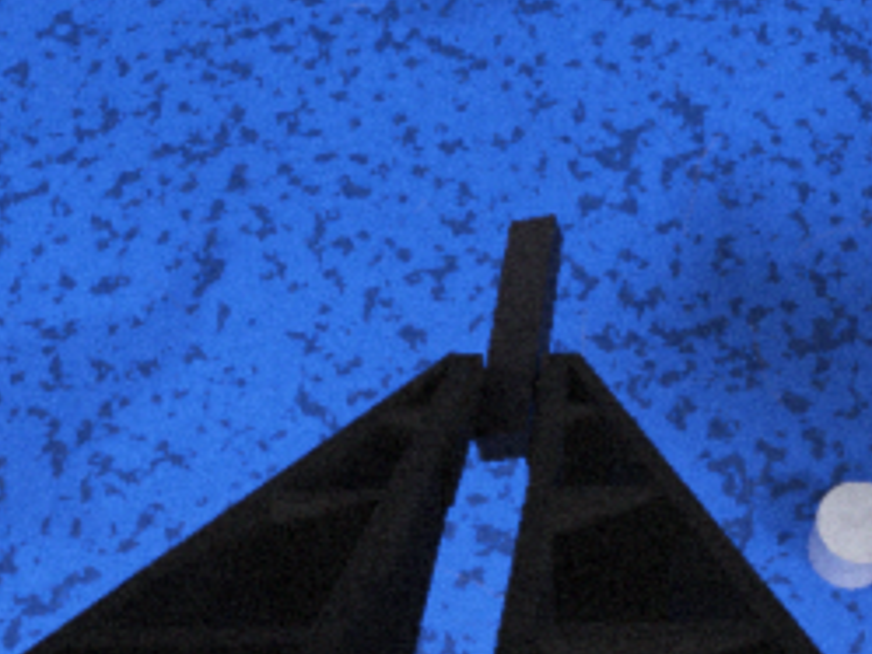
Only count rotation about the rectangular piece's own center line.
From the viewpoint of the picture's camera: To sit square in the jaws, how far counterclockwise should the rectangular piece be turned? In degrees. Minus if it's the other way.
-13
